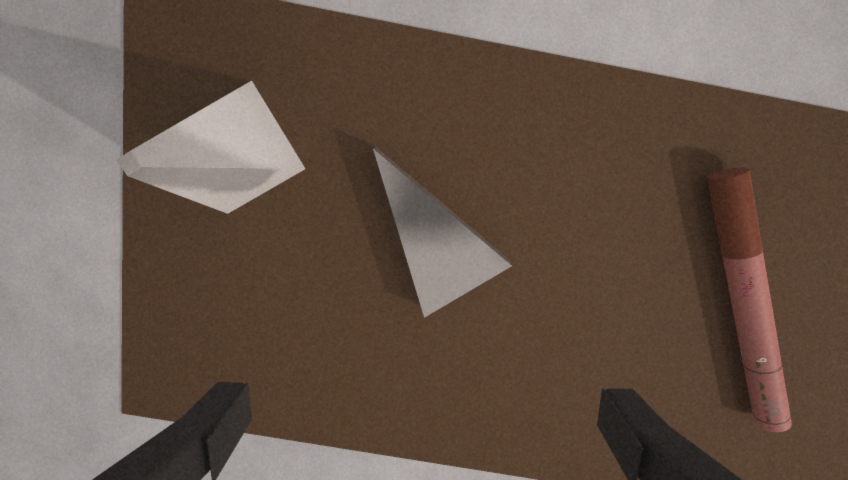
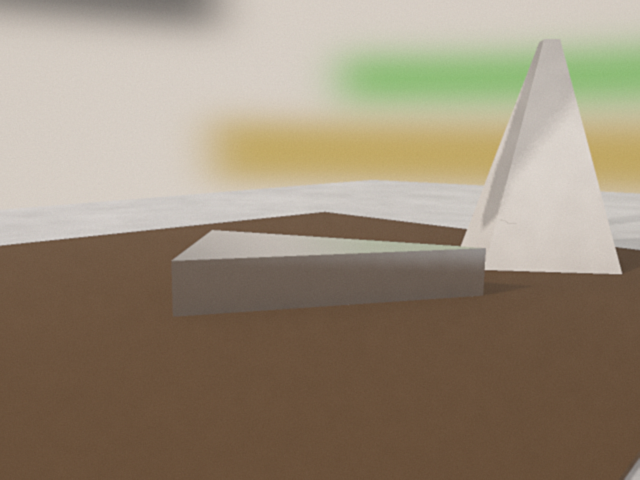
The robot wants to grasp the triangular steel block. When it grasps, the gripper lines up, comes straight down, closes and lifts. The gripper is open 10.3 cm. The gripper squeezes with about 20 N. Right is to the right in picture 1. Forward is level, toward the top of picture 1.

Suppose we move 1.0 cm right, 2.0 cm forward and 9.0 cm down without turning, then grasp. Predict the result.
It's held firmly, and lifts cleanly.
